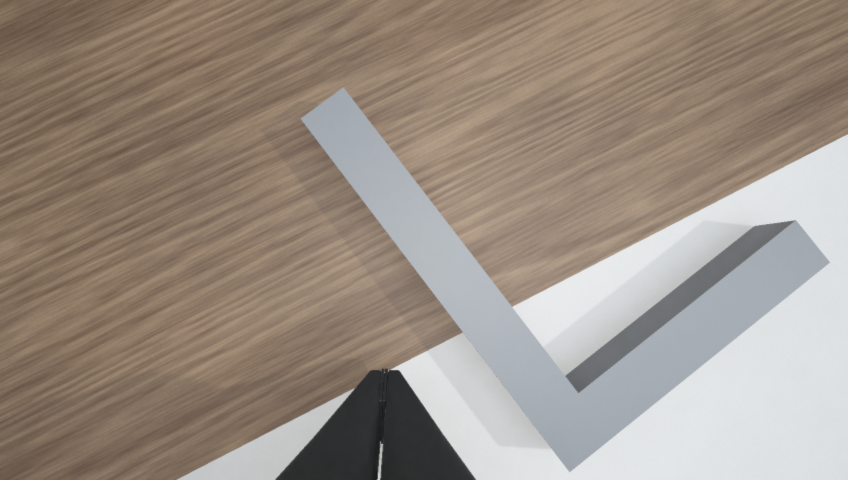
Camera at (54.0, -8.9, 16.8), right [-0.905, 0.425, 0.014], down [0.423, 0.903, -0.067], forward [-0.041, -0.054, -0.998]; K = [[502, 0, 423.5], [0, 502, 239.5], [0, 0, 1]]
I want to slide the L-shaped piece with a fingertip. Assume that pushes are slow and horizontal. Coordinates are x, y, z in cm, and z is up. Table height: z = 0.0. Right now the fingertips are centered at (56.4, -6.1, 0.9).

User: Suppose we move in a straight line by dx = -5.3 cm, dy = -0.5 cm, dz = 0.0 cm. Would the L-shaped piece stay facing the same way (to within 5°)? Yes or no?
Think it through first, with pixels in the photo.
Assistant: The push goes from (385, 389) to (531, 301).
In the photo, it goes mostly right.
The center of mass is at (544, 294).
The push's line passes through the center of mass.
Pushing right, through the center of mass, slides it with almost no turn.
Answer: Yes

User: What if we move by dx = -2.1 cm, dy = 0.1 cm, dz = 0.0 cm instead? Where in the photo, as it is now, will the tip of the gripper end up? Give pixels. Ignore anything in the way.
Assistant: (448, 364)

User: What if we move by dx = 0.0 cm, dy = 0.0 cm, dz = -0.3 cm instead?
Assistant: (386, 387)

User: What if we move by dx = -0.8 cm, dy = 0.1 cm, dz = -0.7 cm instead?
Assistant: (412, 376)
